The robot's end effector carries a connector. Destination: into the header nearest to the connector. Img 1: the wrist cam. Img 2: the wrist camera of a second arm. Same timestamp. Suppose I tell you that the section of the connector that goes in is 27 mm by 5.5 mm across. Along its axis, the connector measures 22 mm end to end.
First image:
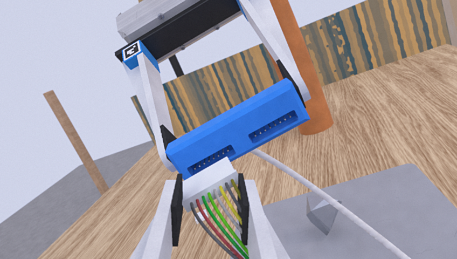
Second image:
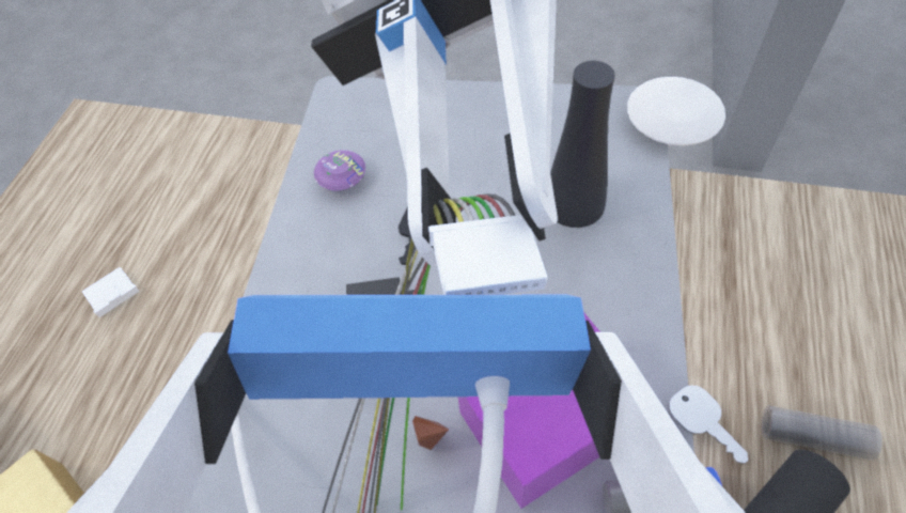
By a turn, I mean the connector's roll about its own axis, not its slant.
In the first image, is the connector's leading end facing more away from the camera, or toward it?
Away
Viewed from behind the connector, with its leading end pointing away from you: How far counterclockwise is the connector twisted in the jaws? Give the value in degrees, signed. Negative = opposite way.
29
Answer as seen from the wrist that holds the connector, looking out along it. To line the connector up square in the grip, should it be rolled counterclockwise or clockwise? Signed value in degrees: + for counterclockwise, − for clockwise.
-29
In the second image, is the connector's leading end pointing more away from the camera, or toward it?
Toward
